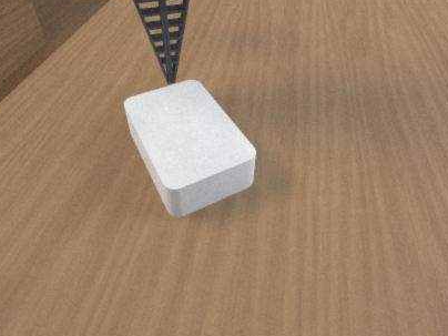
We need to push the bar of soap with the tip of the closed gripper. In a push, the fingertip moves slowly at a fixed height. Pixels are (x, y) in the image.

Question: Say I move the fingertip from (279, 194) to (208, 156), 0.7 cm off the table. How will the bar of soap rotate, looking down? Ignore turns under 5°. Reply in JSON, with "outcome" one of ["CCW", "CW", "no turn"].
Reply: {"outcome": "no turn"}
